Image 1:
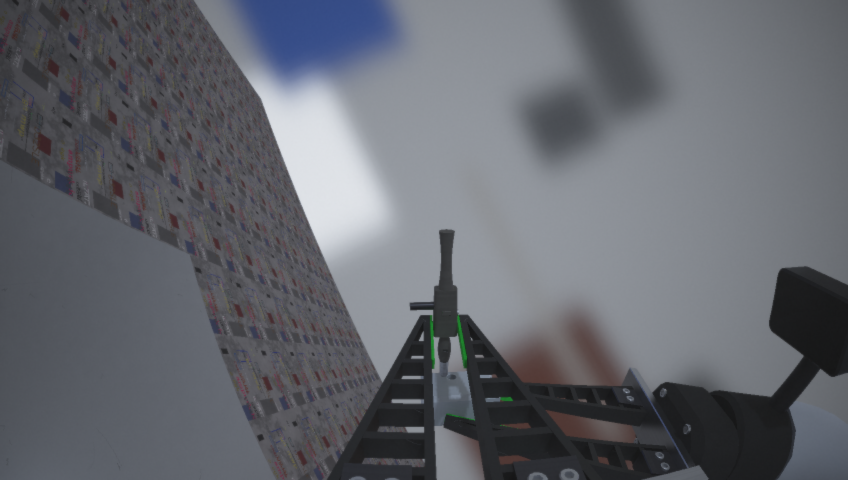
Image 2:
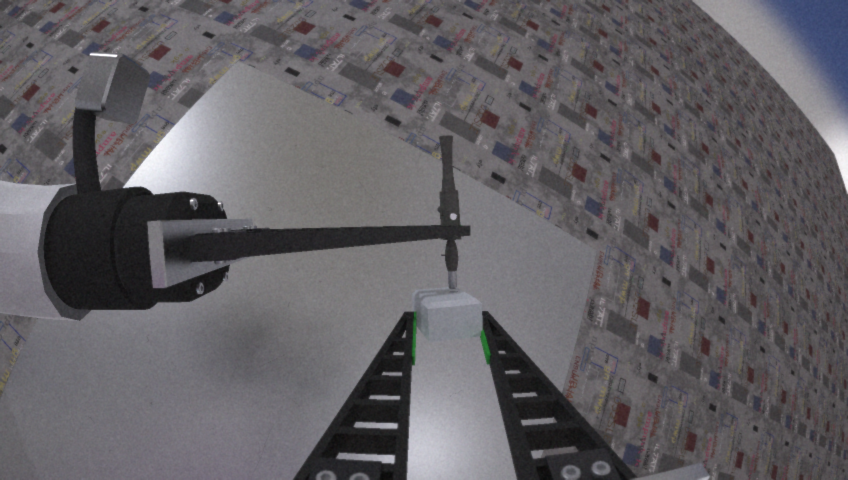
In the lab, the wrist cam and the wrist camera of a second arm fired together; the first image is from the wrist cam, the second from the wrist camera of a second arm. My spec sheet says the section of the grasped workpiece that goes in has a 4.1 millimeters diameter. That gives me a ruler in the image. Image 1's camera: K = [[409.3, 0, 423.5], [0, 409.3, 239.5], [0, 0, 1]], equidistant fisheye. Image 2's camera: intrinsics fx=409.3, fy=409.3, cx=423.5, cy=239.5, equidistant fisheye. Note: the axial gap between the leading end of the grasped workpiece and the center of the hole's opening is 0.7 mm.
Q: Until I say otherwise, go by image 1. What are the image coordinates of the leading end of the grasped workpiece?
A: (443, 375)
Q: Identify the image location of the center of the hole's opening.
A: (451, 377)
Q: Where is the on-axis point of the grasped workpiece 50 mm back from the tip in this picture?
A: (446, 275)
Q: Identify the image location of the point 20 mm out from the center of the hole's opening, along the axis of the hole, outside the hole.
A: (453, 340)
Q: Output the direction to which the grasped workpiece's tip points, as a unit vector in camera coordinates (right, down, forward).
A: [0.00, 0.97, 0.26]
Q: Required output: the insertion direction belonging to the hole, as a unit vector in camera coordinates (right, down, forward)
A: [0.00, 0.97, 0.26]
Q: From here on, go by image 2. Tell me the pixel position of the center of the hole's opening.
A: (453, 291)
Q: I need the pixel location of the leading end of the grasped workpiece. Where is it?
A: (452, 288)
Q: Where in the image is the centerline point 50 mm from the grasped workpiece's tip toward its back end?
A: (448, 178)
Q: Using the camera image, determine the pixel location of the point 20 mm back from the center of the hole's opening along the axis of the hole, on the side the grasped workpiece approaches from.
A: (451, 247)
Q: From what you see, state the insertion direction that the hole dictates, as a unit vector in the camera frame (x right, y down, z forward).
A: [0.05, 1.00, 0.06]
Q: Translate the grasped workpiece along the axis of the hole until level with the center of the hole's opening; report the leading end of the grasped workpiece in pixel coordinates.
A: (452, 290)
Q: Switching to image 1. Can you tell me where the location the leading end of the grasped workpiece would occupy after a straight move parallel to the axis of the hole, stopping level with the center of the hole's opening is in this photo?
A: (443, 376)
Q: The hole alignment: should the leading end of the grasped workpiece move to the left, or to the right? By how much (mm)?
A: Right, 3.9 mm
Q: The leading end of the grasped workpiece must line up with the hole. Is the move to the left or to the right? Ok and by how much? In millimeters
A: Right, 3.9 mm
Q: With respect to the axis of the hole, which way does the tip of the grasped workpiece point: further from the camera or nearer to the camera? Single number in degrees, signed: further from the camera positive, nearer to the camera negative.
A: 0
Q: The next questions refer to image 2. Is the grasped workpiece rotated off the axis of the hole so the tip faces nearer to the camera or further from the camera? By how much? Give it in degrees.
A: 0°
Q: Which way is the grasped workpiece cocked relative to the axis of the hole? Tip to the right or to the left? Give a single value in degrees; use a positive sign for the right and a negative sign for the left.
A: 0
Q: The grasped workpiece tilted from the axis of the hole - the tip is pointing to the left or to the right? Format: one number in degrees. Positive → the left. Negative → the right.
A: 0
